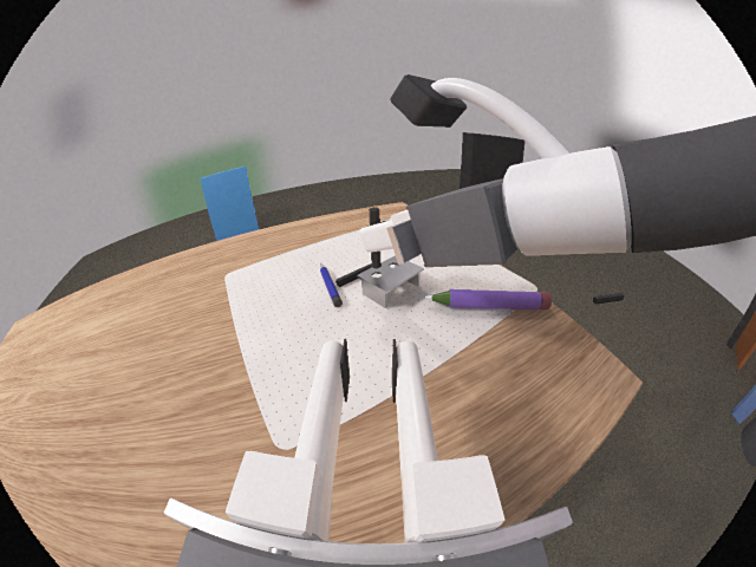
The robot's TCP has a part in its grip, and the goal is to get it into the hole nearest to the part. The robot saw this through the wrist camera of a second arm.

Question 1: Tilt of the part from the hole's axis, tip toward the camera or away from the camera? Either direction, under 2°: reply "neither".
neither

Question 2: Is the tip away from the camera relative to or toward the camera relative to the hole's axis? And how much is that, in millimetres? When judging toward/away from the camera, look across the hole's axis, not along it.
Can't tell exactly from this view: probably between 8.0 mm toward and 2.0 mm away. A closer look or another angle would help.

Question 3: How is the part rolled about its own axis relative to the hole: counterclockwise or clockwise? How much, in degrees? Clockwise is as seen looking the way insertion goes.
Can't tell exactly from this view: somewhere between 23° clockwise and 28° counterclockwise. I'd look again from closer, or from another side.

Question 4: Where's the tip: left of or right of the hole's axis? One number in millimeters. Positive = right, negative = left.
0.0

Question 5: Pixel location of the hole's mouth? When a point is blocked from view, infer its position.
(376, 274)

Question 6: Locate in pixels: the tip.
(376, 266)

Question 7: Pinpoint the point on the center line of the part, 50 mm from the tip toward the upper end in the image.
(374, 219)

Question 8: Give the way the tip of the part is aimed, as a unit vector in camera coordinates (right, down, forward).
[0.03, 0.82, 0.57]

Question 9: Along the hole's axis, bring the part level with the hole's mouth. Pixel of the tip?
(376, 274)

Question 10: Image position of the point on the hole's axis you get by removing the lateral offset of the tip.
(376, 266)

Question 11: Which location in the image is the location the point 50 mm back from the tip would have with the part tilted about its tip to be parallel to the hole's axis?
(374, 219)
